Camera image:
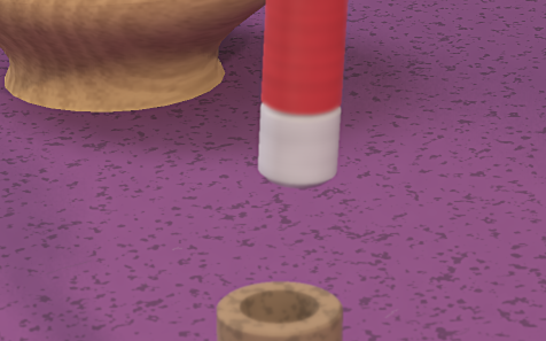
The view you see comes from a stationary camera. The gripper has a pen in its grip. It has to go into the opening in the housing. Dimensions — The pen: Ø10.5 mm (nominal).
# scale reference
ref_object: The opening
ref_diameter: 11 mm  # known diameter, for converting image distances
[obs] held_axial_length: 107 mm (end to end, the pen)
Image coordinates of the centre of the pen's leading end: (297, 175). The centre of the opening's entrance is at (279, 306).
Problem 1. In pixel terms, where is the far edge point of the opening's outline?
(279, 290)
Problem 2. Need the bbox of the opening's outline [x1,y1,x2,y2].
[239, 290, 319, 323]
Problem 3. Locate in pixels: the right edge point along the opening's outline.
(319, 306)
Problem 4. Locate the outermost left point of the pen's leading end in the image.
(265, 174)
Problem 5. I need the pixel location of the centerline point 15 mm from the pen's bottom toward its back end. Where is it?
(303, 69)
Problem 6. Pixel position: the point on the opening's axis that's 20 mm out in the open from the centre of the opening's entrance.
(278, 170)
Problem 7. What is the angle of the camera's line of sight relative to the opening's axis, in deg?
65
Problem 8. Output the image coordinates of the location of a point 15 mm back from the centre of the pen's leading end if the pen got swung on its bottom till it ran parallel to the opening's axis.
(296, 68)
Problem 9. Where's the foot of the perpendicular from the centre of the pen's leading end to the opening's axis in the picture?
(278, 179)
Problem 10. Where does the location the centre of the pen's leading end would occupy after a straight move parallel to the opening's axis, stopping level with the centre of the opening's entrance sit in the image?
(297, 302)
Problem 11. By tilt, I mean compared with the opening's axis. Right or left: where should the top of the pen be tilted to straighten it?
left
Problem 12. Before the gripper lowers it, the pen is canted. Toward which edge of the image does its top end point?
Right
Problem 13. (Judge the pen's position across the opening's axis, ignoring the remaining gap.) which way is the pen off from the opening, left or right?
right
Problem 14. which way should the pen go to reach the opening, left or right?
left
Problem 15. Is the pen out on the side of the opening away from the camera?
Yes
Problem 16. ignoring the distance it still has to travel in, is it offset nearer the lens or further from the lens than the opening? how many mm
further from the lens, 1 mm
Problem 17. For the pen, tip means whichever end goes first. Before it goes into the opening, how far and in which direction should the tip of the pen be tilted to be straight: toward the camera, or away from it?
2° toward the camera
